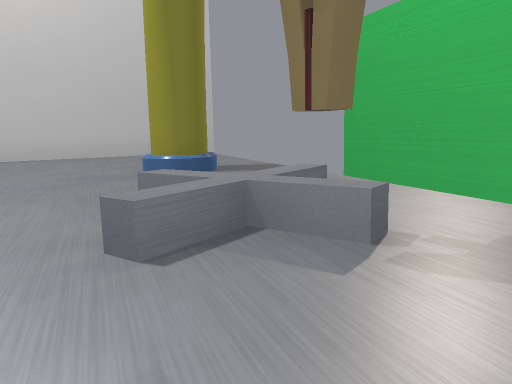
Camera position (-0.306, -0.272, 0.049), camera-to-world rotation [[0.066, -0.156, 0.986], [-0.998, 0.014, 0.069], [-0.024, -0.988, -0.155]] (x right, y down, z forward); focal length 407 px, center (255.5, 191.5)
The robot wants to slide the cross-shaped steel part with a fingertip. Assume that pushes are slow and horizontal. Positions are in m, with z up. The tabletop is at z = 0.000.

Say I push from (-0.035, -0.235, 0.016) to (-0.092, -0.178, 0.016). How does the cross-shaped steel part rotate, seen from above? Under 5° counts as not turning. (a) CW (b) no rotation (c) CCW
c
